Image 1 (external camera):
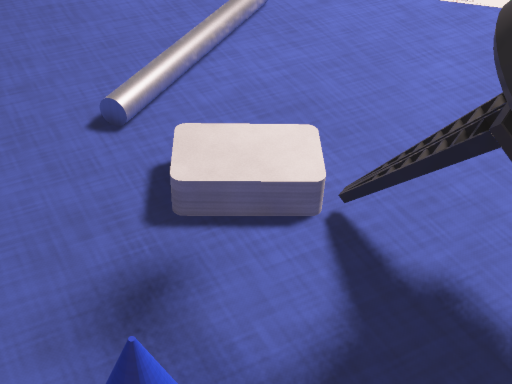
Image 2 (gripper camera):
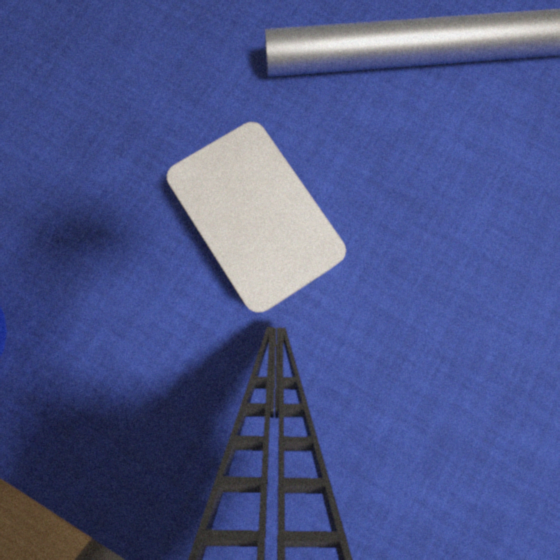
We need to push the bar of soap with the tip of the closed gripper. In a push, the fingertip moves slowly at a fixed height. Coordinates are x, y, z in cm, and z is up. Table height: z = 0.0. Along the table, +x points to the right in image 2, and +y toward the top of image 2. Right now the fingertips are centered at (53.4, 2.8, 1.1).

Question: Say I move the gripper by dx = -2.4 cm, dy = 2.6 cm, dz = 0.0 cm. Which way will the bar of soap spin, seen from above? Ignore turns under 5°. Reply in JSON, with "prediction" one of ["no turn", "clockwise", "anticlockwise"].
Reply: {"prediction": "clockwise"}
